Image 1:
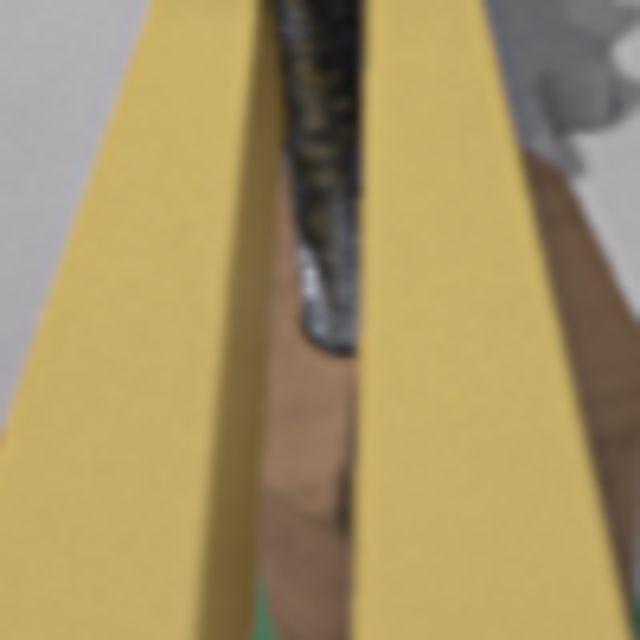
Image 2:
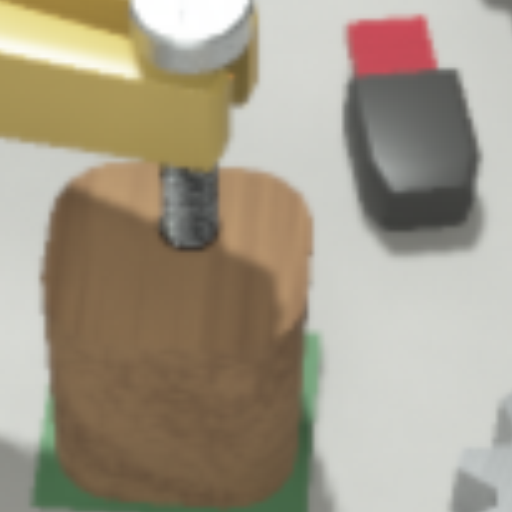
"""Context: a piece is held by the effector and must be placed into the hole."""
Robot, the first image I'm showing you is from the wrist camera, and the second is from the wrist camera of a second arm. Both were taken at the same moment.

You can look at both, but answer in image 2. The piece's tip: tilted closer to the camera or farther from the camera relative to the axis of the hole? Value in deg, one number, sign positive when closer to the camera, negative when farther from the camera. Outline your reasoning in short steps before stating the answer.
Tip at (189, 225)
30 mm back along its center line: (189, 80)
If it were straight, that would be at (189, 80)
The difference has a component of 0.0 px farther from the camera
At about 6.02 px/mm, that's 0.0 / 6.02 = 0.0 mm
Its back end leans asin(0.0 / 30) = 0° that way
=> 0
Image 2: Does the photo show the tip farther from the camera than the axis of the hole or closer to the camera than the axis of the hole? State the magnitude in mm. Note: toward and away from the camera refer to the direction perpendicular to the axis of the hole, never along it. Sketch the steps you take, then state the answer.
Image 2: tip at (189, 225), hole at (189, 227)
Image 1: tip at (355, 313), hole at (356, 314)
Let g be the gap along the axis, d the offset away from image 2's camera, and s the offset to the right in image 2
s ≈ 0.0 mm
In image 2 it looks 0.1 mm out along the axis: 0.61 g + 0.79 d = 0.1
In image 1 it looks 0.1 mm out along the axis: 0.63 g - 0.21 d + 0.75 s = 0.1
Solving: g = 0.2 mm, d = 0.0 mm
=> 0.0 mm
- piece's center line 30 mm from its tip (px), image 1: (327, 17)
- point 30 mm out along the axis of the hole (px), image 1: (328, 20)
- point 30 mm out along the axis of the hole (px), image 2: (189, 81)
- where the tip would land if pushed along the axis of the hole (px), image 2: (189, 226)
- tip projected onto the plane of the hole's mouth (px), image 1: (355, 314)
